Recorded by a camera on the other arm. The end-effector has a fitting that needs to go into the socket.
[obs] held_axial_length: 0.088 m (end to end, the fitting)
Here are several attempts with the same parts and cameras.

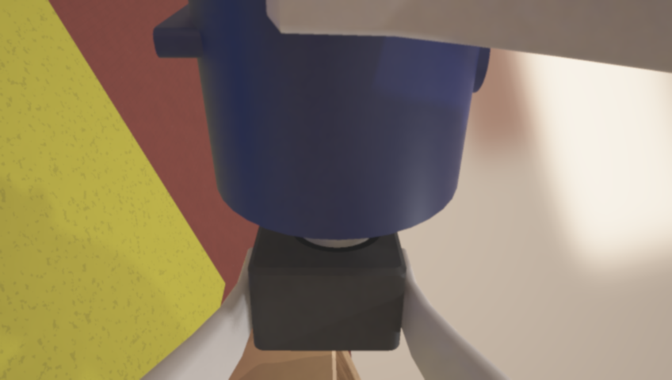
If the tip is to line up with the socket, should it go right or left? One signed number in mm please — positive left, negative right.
0.0
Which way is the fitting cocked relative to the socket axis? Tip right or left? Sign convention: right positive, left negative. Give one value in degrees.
+1
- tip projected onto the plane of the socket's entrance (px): (336, 227)
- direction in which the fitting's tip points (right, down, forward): [0.00, 0.85, 0.52]

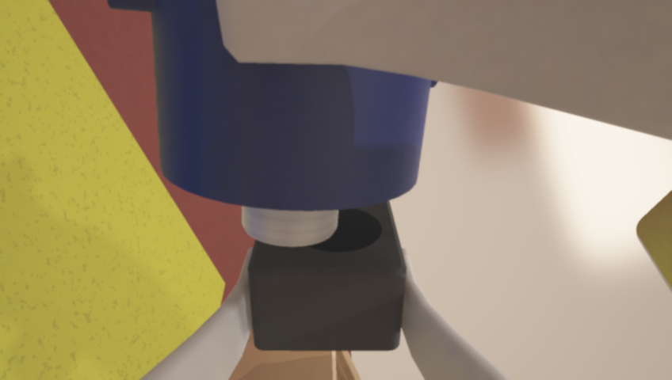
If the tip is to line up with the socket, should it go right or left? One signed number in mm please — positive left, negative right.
-11.9
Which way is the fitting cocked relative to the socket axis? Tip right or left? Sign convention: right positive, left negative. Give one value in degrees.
-4
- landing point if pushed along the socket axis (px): (290, 242)
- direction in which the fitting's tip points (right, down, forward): [-0.07, 0.94, 0.34]

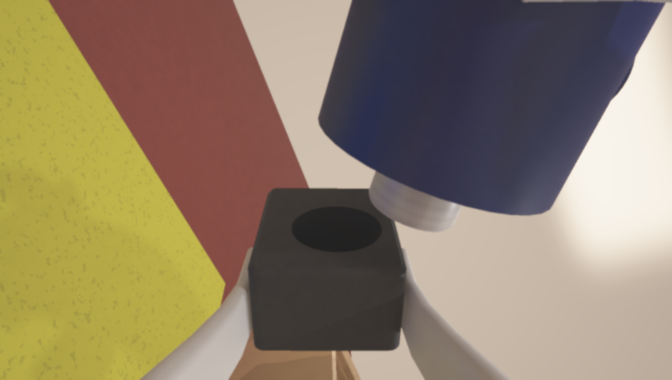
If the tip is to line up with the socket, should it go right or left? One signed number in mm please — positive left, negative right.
+18.7
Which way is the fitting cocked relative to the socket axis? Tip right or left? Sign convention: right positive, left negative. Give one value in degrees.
-16
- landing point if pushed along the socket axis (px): (408, 232)
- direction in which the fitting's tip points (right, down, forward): [-0.28, 0.87, 0.41]

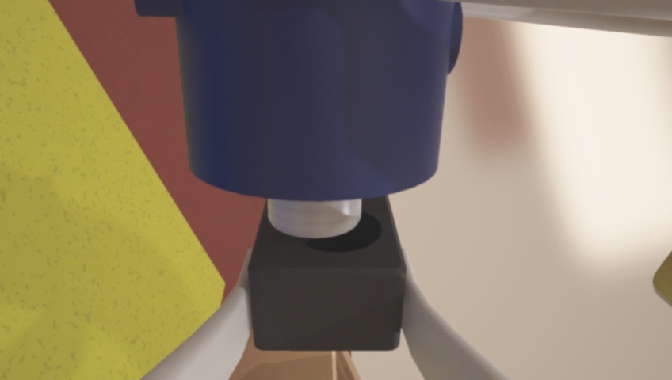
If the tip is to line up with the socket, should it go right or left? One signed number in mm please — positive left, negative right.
-5.7
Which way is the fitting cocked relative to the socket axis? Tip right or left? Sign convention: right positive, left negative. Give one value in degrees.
0
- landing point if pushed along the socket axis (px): (314, 235)
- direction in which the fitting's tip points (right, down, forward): [-0.02, 0.94, 0.35]

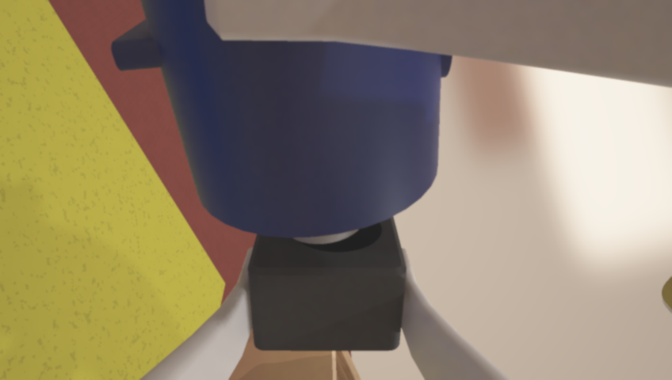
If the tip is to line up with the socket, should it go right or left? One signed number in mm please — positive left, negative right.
-3.4
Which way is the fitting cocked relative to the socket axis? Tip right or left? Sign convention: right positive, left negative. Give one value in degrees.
+6
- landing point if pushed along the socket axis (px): (323, 226)
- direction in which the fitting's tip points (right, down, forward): [0.09, 0.84, 0.53]

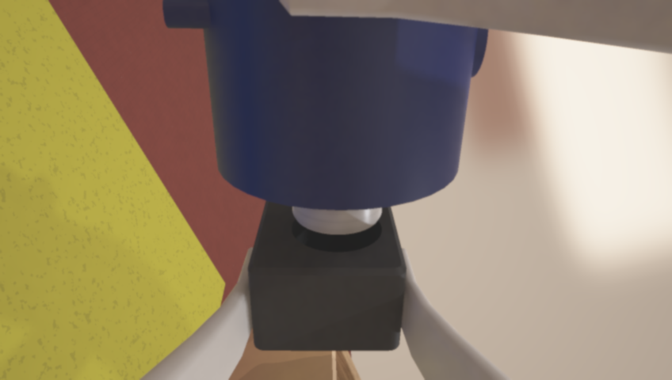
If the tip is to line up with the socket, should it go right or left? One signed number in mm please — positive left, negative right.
0.0
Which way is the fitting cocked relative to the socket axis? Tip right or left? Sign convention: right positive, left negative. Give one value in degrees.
0
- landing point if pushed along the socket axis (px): (336, 227)
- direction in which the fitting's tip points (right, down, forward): [-0.01, 0.90, 0.43]
